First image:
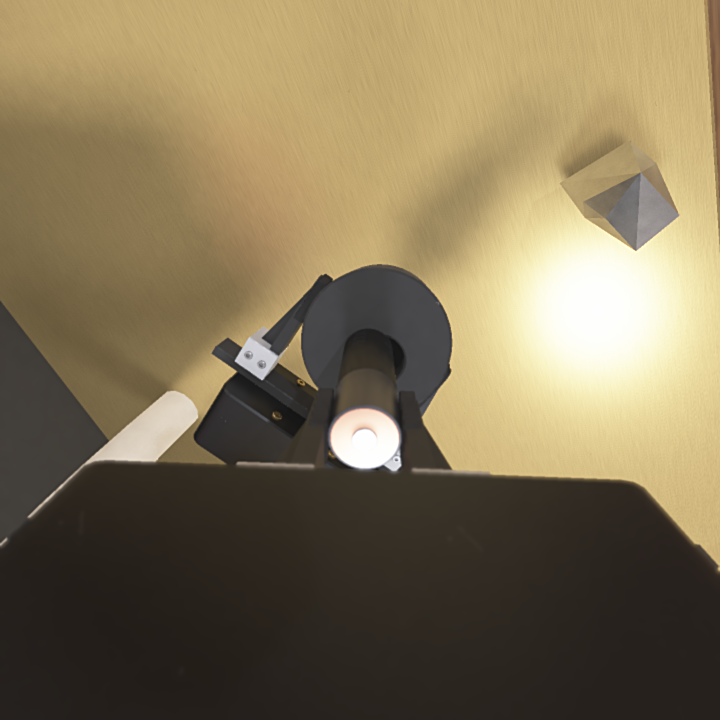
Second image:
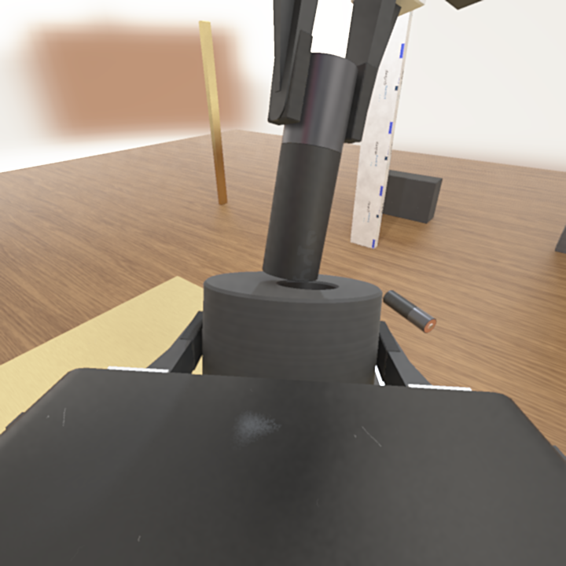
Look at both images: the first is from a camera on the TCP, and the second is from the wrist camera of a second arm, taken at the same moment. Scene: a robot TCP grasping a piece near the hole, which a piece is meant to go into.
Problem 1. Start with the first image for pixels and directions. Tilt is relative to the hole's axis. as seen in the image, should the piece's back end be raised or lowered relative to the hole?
it should be raised.
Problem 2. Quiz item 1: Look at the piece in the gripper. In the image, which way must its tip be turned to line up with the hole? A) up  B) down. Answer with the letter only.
B
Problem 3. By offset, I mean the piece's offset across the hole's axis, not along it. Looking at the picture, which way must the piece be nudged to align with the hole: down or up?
Down
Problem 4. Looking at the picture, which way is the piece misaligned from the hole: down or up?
Up
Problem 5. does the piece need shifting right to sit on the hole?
yes
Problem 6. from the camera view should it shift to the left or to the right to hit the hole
to the right
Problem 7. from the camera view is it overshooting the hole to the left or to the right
to the left
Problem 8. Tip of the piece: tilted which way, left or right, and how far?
3° to the left
